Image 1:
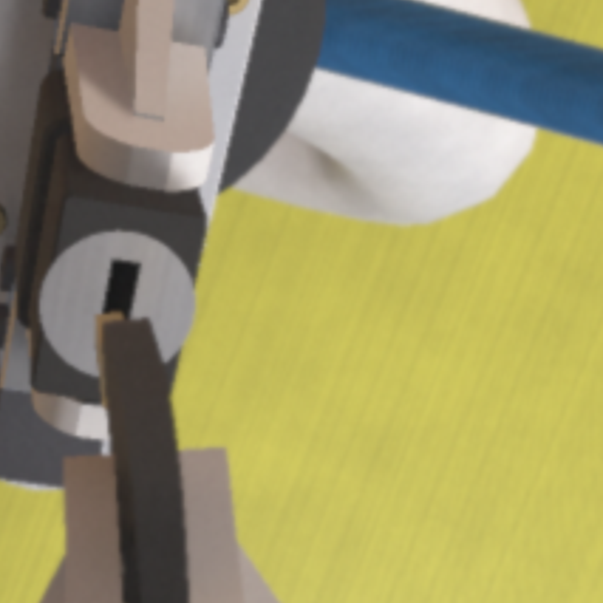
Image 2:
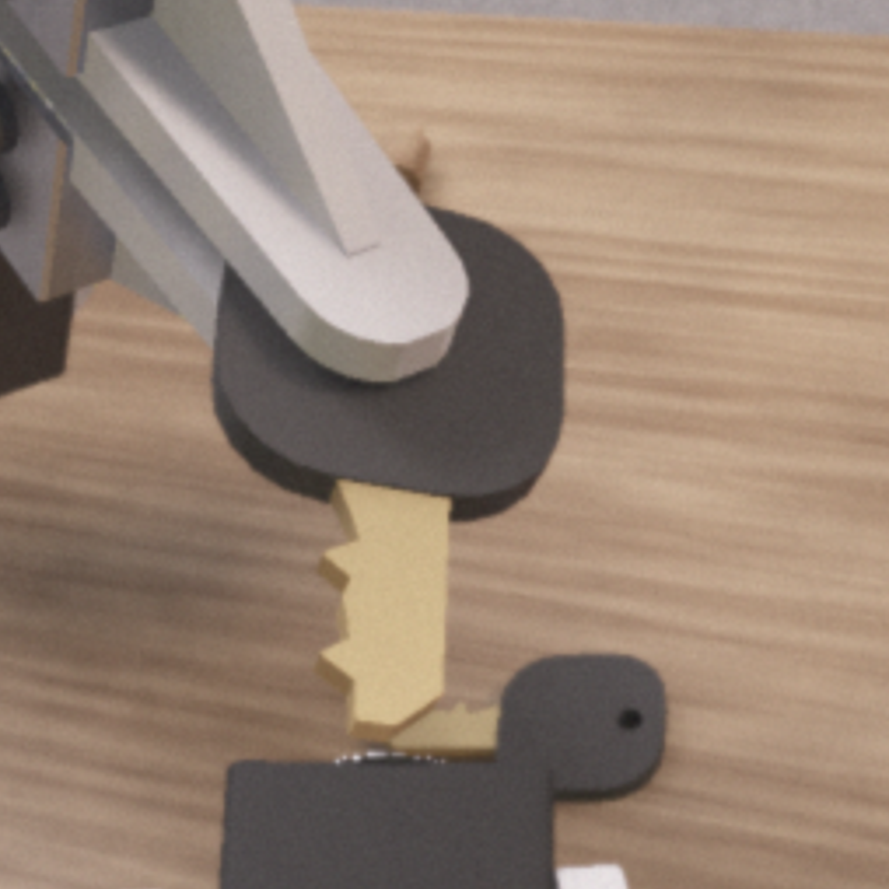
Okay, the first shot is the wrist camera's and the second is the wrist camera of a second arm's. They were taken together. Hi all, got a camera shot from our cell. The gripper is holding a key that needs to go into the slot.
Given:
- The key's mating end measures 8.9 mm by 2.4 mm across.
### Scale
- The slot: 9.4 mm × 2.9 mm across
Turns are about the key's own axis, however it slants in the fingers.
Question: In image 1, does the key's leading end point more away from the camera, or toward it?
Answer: away

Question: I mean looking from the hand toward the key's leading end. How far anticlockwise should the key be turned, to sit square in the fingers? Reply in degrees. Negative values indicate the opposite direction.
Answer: 0
